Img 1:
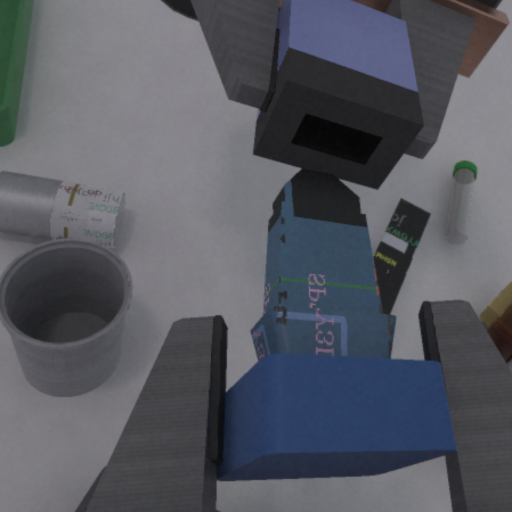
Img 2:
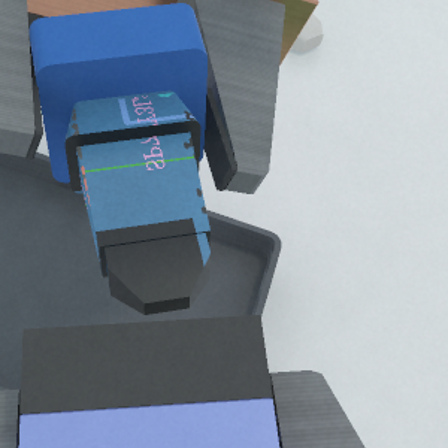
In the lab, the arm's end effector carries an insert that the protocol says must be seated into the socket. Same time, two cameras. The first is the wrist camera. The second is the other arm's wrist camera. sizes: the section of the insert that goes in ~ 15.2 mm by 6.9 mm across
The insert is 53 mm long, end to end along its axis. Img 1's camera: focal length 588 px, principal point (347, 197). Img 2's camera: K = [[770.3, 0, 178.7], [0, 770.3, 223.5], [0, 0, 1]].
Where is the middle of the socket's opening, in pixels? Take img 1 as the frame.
(336, 140)
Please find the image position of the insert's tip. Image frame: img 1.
(314, 175)
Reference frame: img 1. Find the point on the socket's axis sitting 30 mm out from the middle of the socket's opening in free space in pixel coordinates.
(340, 260)
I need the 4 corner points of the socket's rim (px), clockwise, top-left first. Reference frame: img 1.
(305, 113), (383, 137), (365, 165), (290, 143)
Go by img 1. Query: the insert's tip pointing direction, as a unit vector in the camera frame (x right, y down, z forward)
[-0.08, -0.86, 0.51]
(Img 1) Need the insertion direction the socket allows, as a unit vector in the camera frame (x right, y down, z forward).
[-0.03, -0.75, 0.66]
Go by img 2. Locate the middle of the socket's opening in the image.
(144, 354)
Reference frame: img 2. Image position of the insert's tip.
(166, 306)
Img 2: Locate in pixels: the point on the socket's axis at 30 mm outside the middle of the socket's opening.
(134, 173)
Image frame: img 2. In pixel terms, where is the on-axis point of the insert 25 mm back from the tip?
(139, 181)
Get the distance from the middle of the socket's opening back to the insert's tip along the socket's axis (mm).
8.5 mm
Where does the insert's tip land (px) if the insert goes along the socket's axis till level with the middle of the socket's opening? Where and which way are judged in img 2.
(171, 361)
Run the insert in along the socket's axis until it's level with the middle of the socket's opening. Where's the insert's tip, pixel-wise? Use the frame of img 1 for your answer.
(315, 145)
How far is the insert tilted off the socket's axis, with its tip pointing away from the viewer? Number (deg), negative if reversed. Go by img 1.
-10
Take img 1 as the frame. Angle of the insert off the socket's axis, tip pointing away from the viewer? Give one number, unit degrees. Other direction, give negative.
-10
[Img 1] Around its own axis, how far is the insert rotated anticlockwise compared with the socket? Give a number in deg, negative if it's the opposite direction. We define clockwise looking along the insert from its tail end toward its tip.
0
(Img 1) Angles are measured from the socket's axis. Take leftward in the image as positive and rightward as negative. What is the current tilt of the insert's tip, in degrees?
3°
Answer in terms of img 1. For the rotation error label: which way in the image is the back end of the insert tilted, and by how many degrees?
Right, 3°
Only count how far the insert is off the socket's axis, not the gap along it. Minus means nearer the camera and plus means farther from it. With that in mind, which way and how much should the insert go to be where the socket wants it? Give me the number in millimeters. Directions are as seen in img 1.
-1.4 mm
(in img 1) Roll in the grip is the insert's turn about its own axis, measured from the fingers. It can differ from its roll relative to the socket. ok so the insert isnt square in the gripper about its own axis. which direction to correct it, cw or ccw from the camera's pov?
ccw
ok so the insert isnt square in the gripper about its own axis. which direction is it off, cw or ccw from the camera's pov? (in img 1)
cw
